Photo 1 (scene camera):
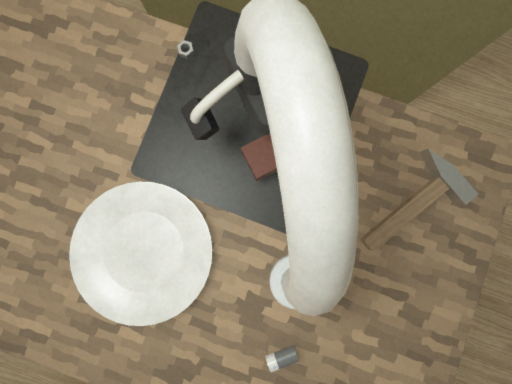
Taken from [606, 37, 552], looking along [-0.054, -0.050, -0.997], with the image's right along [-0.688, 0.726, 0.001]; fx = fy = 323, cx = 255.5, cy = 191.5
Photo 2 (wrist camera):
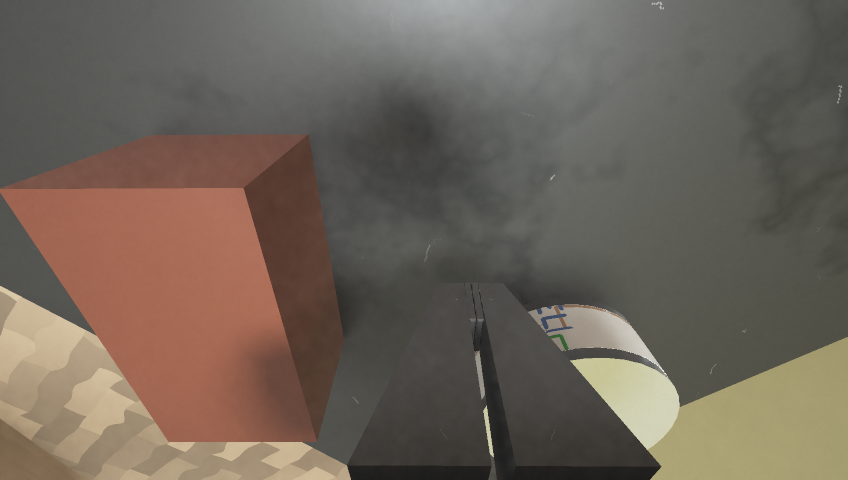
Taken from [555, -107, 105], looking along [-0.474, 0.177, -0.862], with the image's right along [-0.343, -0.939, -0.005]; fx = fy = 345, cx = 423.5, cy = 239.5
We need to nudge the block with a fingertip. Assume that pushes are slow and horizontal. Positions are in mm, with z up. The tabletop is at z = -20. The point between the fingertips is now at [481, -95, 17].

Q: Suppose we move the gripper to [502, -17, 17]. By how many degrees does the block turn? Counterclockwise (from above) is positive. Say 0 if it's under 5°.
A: 0

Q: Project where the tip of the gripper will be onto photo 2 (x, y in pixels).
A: [230, 314]

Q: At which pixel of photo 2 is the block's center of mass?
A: [236, 293]

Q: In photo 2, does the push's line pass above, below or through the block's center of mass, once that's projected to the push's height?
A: Through it
